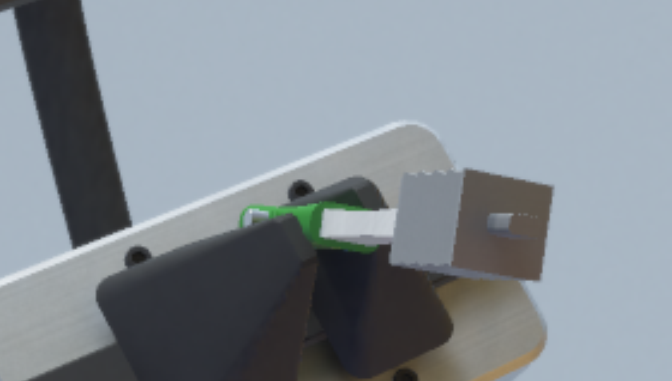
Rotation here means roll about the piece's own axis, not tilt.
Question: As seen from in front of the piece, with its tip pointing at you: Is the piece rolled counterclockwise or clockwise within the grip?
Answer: Clockwise
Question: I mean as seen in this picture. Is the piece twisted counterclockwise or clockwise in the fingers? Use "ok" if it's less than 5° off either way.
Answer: Clockwise
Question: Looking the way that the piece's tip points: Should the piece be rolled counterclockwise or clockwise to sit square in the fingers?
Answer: Clockwise
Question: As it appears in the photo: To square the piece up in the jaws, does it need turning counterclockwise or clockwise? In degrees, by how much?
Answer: 31° counterclockwise
